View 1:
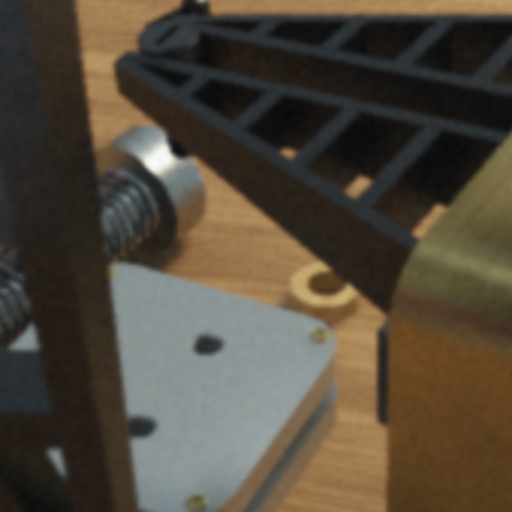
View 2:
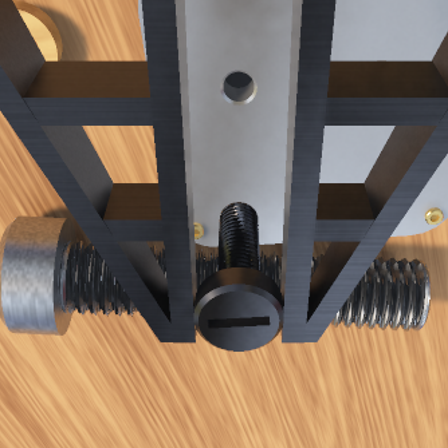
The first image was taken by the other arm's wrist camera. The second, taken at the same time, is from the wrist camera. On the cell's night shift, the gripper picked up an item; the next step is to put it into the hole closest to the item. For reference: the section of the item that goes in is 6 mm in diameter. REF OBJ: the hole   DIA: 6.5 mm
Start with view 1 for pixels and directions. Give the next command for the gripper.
It's lined up and straight, so guide it straight in.
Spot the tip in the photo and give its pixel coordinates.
(182, 151)
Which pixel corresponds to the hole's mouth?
(207, 344)
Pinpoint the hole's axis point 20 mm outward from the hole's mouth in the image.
(197, 273)
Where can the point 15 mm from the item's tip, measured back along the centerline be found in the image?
(173, 81)
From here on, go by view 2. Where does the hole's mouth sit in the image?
(238, 88)
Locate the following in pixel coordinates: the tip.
(238, 217)
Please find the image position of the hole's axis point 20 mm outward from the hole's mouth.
(239, 130)
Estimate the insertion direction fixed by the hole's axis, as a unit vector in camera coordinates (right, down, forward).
[0.00, -0.61, 0.79]
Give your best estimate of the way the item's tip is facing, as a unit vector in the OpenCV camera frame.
[0.00, -0.61, 0.79]
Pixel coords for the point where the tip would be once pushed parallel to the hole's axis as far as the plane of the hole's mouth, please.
(237, 88)
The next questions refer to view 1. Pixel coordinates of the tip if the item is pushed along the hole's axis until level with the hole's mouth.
(207, 343)
